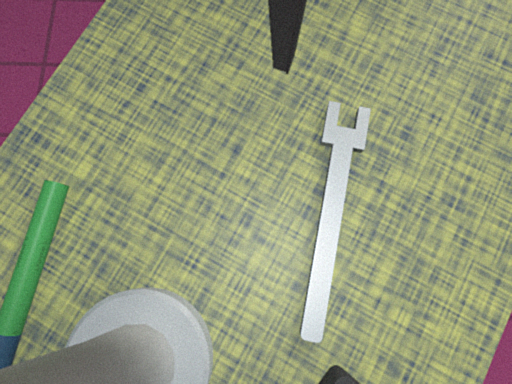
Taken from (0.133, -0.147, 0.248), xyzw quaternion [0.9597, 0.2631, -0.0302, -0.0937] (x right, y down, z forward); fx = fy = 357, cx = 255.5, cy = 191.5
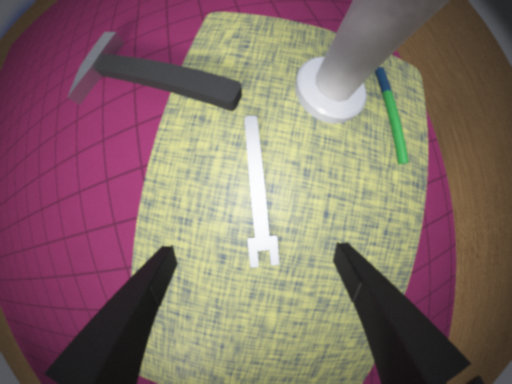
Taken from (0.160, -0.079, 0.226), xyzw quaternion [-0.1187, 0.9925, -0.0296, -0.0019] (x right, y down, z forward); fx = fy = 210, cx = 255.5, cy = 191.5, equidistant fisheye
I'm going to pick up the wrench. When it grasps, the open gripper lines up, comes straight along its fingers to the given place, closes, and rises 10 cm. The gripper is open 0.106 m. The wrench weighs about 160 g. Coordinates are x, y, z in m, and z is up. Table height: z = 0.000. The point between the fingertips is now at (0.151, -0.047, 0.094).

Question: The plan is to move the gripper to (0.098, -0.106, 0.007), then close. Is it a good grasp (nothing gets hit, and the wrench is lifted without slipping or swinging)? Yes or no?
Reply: No
